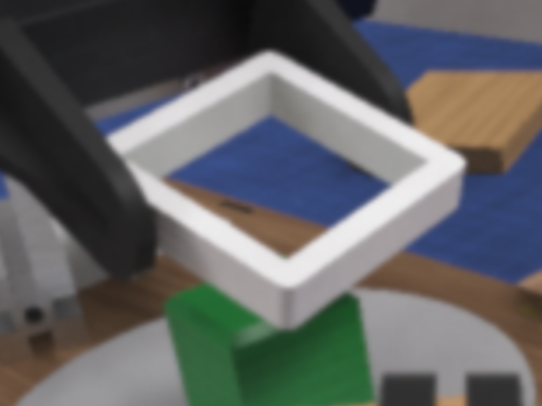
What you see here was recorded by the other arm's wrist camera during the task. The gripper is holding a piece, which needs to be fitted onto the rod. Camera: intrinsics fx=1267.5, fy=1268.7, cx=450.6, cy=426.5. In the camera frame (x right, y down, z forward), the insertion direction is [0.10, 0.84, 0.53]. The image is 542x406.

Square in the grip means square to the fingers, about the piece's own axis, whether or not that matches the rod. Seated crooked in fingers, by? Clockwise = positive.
-10.6°
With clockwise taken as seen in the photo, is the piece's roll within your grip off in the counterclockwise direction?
Yes
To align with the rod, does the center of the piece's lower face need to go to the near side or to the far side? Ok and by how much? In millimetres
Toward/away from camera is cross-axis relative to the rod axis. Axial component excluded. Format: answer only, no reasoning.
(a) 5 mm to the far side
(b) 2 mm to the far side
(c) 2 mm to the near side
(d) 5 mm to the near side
d
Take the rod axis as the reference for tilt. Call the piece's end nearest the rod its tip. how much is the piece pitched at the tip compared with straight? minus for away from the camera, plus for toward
-18.4°
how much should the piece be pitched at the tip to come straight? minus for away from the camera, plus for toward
+18.4°
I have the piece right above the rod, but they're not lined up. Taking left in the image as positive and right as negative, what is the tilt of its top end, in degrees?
-9.4°
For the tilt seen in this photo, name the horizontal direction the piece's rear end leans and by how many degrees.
Right, 9.4°
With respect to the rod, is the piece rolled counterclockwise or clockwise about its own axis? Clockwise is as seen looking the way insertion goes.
counterclockwise
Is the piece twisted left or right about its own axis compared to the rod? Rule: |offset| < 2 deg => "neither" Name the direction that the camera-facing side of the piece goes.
right
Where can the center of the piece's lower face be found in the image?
(277, 202)
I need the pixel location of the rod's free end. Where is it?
(257, 291)
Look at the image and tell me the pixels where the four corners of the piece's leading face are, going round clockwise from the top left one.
(80, 200), (268, 93), (462, 204), (287, 335)
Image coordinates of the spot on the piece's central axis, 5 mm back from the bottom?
(277, 179)
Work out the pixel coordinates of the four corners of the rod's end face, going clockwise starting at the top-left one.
(174, 294), (279, 254), (342, 288), (232, 333)
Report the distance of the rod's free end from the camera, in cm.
22.5 cm
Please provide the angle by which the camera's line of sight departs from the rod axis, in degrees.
65.5 deg
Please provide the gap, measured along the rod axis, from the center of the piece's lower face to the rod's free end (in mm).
13 mm
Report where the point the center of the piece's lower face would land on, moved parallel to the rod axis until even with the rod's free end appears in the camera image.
(290, 272)
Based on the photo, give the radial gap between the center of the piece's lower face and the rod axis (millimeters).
8 mm
